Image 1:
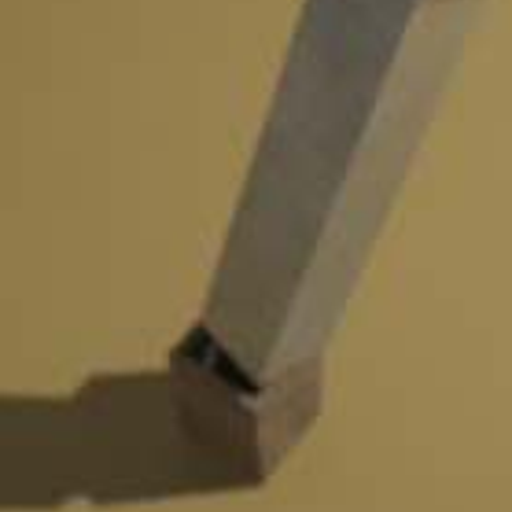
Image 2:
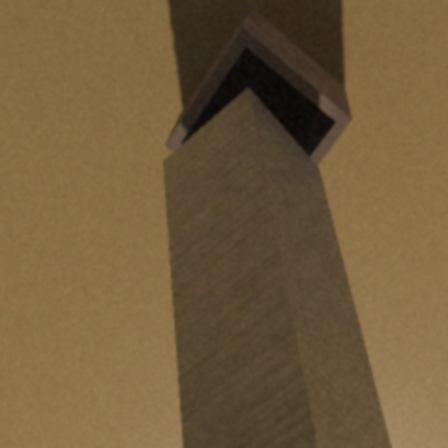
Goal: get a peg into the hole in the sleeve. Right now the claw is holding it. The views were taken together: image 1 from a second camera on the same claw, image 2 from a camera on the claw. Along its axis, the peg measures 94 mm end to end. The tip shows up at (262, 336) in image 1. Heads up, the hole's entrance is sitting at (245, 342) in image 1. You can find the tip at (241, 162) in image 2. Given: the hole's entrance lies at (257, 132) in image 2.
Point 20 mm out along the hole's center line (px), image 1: (238, 257)
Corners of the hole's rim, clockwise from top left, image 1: (237, 290), (309, 333), (254, 399), (180, 352)
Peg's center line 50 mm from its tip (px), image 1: (378, 44)
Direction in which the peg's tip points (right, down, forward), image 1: [-0.30, 0.71, 0.64]
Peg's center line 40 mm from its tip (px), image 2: (278, 385)
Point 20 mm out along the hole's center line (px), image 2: (251, 172)
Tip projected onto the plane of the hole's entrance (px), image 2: (243, 154)
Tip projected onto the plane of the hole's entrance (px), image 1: (262, 353)

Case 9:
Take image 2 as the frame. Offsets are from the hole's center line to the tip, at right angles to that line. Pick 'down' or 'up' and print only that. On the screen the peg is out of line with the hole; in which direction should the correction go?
up

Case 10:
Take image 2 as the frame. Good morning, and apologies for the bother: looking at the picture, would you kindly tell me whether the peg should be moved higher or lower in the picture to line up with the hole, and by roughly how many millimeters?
Higher, by 2.4 mm

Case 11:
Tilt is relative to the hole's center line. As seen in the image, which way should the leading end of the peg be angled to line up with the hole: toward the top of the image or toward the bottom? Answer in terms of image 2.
bottom

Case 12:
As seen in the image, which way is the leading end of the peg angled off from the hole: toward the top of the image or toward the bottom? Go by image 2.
top

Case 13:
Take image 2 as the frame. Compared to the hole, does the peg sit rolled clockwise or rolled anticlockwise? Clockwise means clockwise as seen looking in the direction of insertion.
Clockwise

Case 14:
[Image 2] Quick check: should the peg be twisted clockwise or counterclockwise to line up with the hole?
counterclockwise

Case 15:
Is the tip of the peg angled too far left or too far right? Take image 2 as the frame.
Too far left

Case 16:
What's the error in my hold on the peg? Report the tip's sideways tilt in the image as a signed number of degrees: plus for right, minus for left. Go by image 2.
-6.8°
